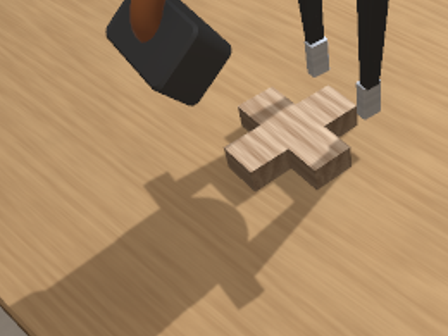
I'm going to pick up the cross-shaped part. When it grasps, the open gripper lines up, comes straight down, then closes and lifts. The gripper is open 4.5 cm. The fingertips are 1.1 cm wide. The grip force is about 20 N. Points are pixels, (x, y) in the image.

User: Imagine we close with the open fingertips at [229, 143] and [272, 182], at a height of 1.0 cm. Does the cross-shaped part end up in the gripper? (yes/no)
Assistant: yes
